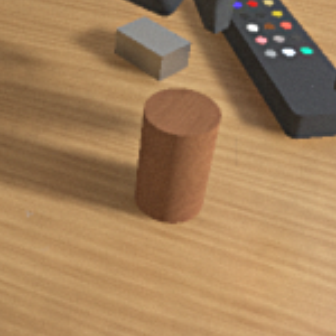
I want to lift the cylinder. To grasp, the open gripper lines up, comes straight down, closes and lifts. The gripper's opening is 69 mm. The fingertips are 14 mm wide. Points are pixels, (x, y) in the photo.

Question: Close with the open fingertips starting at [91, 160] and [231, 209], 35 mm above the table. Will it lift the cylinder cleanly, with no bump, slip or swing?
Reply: No
